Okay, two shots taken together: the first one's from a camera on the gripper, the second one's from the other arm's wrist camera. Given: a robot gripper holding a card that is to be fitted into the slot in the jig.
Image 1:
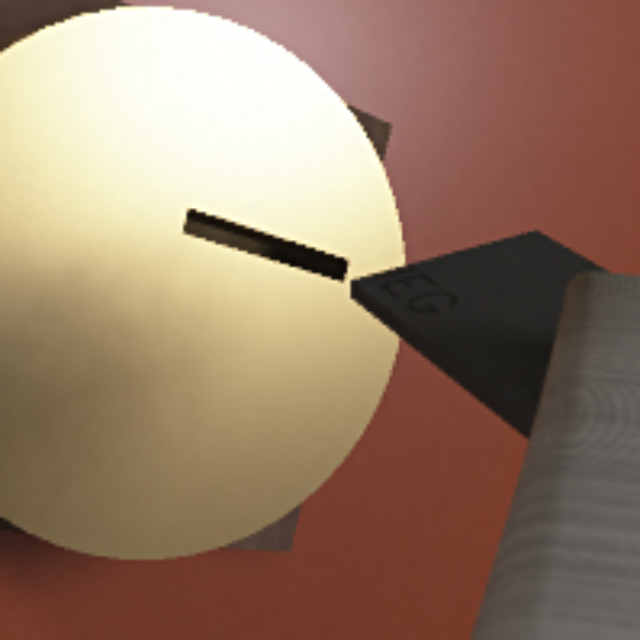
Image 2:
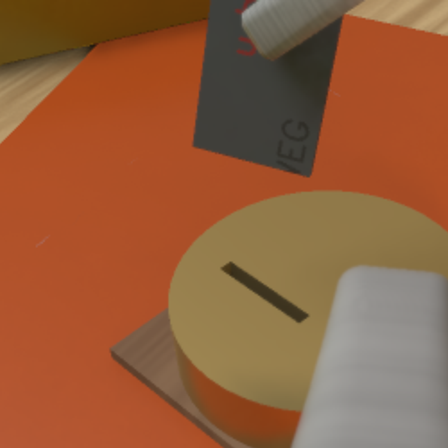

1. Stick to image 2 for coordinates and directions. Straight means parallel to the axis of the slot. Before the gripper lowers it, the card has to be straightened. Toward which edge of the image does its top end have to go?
Left

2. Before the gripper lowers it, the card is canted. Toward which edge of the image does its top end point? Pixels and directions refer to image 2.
Right

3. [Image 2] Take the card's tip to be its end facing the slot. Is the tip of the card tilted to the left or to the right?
The tip is tilted to the left.

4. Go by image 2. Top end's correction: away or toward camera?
toward

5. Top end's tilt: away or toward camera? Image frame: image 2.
away

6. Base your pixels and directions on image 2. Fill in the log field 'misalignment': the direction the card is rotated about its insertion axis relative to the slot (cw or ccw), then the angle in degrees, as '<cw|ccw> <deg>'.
ccw 30

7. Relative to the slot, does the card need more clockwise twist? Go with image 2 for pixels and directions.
Yes.
